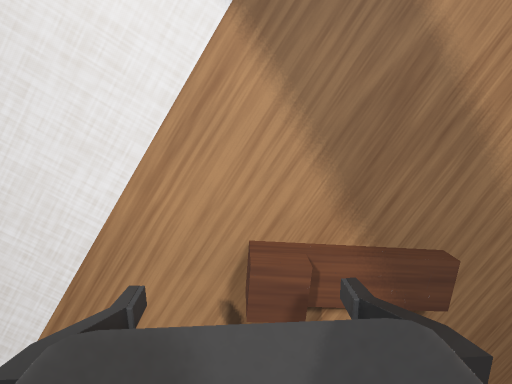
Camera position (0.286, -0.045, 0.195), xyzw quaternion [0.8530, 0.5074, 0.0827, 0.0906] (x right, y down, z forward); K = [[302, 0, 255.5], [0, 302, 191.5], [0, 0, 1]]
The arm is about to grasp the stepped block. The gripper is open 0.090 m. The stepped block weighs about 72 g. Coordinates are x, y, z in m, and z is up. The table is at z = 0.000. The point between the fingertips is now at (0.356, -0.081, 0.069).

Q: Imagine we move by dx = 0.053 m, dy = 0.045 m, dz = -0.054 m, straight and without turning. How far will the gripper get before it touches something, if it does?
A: About 0.065 m

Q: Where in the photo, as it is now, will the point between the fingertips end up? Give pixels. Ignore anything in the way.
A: (340, 278)
